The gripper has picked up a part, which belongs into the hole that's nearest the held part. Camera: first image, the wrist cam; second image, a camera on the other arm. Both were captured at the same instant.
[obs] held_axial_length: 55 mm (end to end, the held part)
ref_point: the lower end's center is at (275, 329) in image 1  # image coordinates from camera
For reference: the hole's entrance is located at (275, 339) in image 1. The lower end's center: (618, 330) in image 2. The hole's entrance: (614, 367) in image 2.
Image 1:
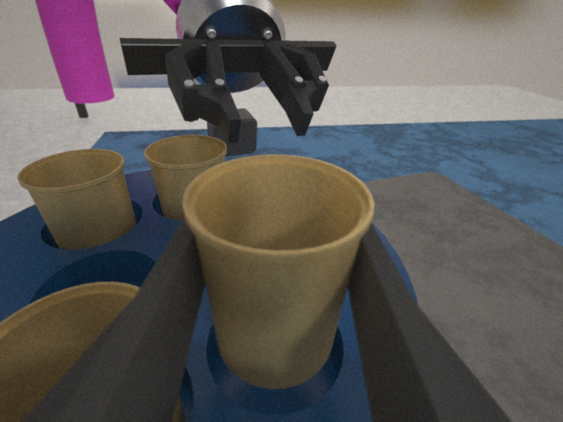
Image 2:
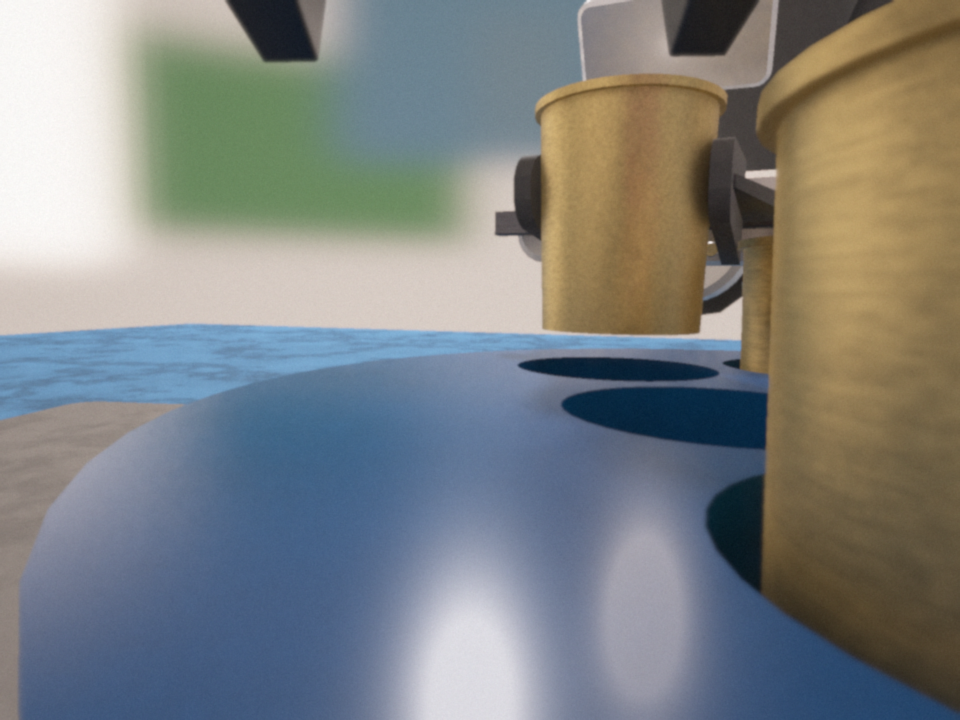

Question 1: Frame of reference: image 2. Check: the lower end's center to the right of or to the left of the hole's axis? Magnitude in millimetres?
right, 0.6 mm
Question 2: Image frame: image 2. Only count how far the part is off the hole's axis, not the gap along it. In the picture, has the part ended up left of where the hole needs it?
No
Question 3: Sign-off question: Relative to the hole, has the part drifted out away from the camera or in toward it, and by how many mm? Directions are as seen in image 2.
Out away from the camera, 2.3 mm
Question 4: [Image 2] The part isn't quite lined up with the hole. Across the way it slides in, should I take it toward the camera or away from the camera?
toward
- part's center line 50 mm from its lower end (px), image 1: (278, 207)
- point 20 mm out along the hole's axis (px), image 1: (276, 303)
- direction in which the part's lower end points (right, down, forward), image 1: [-0.03, 0.83, 0.56]
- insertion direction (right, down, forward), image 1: [-0.03, 0.83, 0.55]
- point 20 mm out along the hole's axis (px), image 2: (618, 287)
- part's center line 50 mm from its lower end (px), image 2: (626, 127)
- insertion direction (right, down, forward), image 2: [-0.01, 0.99, 0.11]
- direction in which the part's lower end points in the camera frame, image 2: [-0.01, 0.99, 0.11]
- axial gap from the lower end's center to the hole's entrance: 9.3 mm
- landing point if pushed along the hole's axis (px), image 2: (617, 366)
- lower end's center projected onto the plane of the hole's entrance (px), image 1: (274, 345)
